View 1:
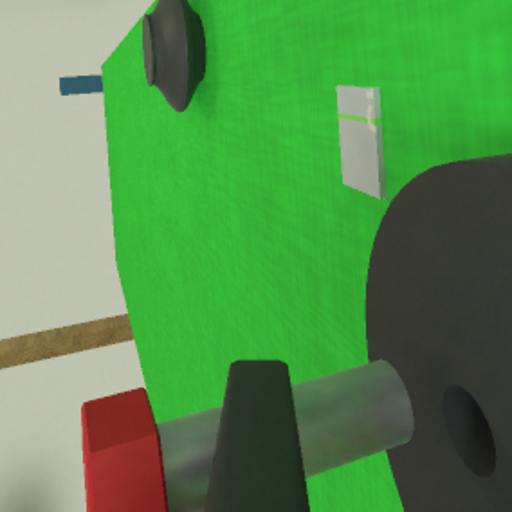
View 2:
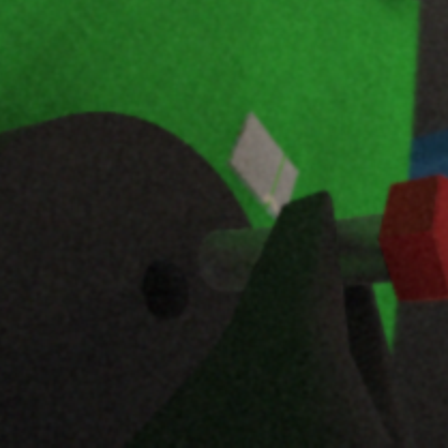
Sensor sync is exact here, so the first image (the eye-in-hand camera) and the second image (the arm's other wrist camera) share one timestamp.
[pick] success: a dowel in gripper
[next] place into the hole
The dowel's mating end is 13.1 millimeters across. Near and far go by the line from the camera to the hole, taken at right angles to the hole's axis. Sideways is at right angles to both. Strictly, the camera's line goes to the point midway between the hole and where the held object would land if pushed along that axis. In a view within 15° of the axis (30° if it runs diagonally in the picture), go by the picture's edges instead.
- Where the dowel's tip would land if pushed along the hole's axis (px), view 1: [434, 387]
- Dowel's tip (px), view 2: [219, 260]
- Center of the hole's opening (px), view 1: [467, 429]
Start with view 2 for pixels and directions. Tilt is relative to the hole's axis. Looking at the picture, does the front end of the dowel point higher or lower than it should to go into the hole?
higher
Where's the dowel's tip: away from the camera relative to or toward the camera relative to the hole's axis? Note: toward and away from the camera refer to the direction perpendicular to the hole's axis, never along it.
Away
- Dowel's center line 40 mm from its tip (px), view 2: [397, 246]
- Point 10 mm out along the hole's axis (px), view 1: [416, 446]
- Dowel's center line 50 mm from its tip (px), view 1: [98, 493]
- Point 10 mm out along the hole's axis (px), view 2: [202, 289]
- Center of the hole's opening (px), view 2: [166, 289]
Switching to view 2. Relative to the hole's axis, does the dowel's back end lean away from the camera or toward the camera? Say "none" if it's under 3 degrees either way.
none
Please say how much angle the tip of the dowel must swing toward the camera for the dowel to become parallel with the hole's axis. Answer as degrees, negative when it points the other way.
+1
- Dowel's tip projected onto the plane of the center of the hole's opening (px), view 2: [186, 262]
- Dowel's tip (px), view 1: [391, 400]
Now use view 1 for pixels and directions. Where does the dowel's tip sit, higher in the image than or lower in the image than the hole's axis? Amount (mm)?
Higher, 7 mm
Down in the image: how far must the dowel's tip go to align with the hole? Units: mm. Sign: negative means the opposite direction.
+7
